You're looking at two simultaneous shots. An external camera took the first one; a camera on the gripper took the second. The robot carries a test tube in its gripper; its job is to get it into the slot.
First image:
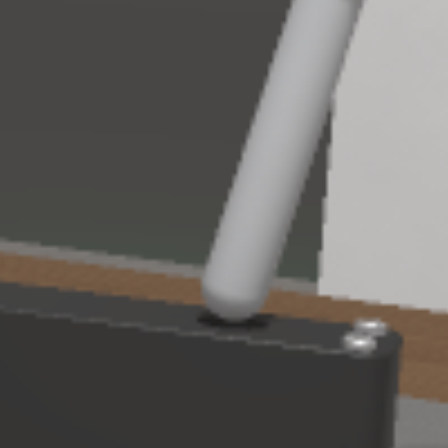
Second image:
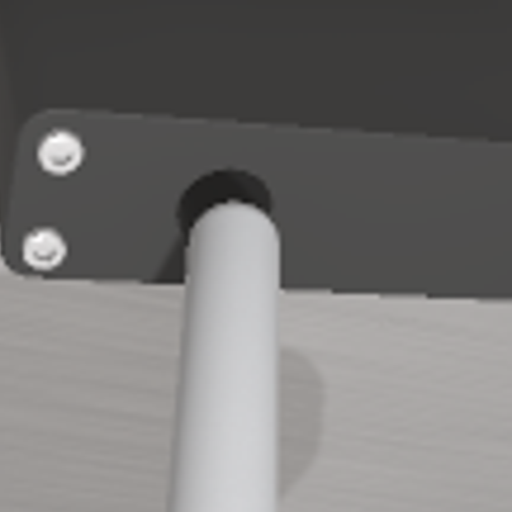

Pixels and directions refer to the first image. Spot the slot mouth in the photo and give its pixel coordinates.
(232, 322)

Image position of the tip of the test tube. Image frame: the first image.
(224, 317)

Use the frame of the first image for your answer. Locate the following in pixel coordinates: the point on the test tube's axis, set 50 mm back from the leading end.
(312, 49)

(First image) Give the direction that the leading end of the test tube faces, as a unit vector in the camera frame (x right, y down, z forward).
[-0.27, 0.95, 0.17]

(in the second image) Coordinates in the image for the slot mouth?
(224, 210)

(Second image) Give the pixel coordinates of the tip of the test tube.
(235, 221)

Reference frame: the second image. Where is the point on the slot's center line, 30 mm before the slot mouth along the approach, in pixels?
(274, 357)

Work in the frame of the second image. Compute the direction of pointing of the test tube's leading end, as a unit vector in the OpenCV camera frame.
[0.06, -0.58, 0.81]

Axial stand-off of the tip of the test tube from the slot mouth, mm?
0.4 mm

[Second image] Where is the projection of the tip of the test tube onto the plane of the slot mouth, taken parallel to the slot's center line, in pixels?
(234, 220)

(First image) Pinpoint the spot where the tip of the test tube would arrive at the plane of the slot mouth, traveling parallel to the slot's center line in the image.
(224, 320)

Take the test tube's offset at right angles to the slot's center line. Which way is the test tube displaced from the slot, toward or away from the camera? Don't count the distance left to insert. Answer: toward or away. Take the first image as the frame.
away

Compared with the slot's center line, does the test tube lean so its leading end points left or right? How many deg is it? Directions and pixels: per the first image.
left, 13°

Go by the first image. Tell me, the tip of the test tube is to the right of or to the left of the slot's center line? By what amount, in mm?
left, 1.4 mm

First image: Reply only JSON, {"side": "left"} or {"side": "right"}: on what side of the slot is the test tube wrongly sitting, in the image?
{"side": "left"}

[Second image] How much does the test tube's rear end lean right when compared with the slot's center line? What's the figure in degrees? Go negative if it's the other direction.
-12

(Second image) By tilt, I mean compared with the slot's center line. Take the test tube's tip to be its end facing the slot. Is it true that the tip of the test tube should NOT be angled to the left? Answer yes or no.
no
